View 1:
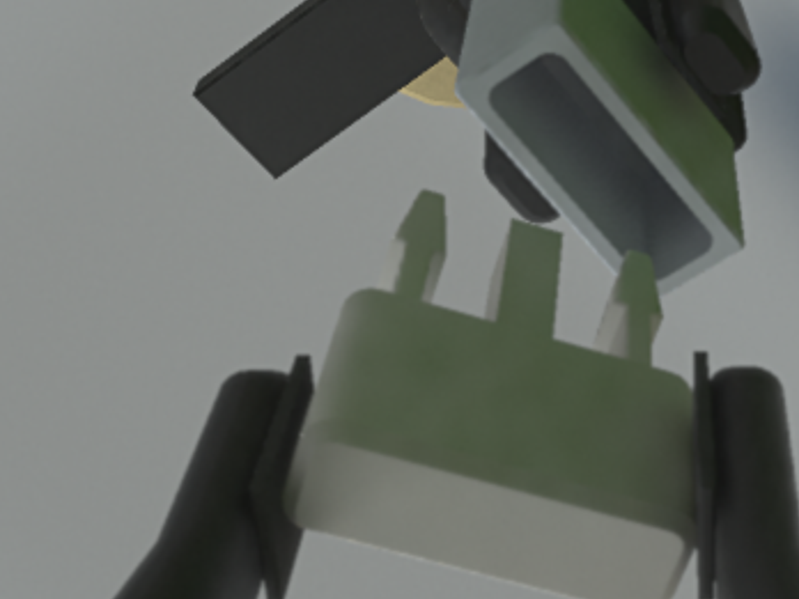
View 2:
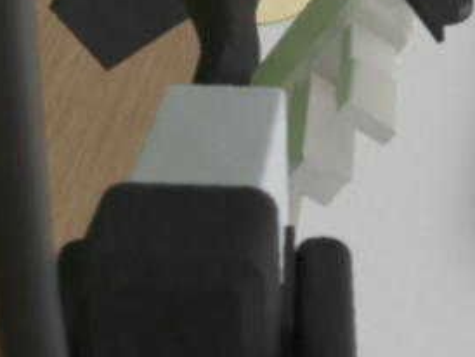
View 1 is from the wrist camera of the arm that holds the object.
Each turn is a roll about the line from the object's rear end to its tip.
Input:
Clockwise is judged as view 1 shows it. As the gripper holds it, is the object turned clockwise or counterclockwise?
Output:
clockwise
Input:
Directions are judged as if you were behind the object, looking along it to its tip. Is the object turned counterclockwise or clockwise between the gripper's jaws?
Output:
clockwise
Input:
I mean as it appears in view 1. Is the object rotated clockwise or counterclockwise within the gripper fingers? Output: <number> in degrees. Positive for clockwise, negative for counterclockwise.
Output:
19
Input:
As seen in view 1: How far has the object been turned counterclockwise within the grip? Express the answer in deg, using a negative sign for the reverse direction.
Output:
-19
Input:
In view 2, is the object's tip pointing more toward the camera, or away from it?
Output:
toward
